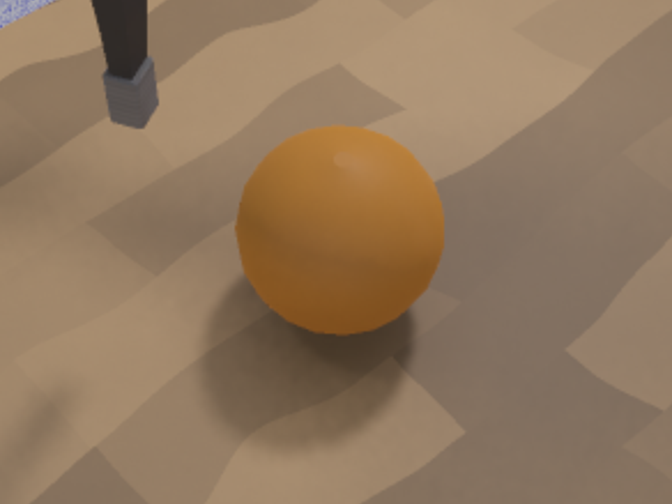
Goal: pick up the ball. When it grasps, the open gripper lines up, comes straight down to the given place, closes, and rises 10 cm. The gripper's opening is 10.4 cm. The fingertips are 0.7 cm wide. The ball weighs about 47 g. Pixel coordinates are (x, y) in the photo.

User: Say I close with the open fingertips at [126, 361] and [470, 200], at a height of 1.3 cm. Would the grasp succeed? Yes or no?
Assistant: Yes
